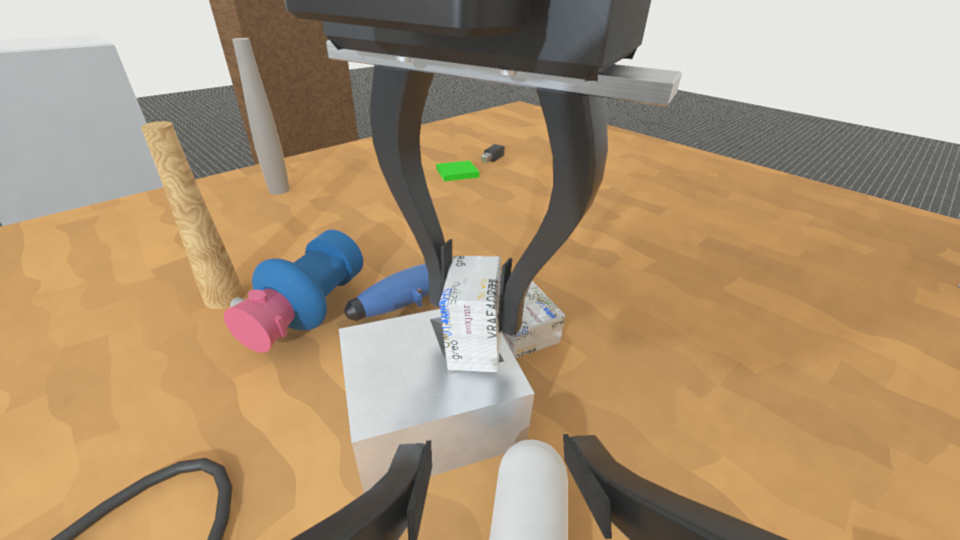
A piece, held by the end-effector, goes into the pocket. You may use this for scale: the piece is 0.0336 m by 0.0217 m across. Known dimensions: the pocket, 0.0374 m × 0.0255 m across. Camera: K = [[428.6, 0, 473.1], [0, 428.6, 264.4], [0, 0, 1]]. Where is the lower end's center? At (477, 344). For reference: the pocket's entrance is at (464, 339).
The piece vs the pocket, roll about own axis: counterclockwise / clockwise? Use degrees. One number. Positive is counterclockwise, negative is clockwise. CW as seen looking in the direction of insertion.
-25
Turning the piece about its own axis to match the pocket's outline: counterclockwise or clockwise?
counterclockwise
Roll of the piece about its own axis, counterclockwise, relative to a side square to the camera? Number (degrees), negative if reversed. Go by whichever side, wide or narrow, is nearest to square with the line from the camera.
-9
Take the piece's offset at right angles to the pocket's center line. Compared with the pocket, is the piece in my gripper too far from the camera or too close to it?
It's too close to the camera.
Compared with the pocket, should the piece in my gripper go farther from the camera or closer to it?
It should go farther from the camera.
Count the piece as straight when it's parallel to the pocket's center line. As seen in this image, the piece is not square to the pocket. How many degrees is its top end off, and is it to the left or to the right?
5 degrees, to the left
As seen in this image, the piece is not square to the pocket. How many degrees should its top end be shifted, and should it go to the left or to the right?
5 degrees, to the right
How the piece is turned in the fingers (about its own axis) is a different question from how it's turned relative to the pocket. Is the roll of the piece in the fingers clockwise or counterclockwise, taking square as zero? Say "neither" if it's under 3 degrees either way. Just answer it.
counterclockwise
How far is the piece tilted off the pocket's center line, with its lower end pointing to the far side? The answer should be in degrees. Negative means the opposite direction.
-1
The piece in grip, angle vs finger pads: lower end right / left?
right
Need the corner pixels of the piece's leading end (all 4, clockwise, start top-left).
(460, 321), (500, 322), (495, 372), (450, 369)
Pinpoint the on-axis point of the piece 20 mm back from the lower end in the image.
(474, 312)
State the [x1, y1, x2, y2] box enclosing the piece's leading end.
[450, 321, 500, 372]
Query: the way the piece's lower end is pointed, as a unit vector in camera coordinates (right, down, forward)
[0.06, 0.83, 0.56]
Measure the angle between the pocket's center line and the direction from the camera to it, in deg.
45
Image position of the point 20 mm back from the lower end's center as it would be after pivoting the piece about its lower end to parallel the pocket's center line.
(478, 312)
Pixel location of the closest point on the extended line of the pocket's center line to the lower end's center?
(465, 337)
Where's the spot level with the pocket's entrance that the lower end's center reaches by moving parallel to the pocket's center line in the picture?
(476, 346)
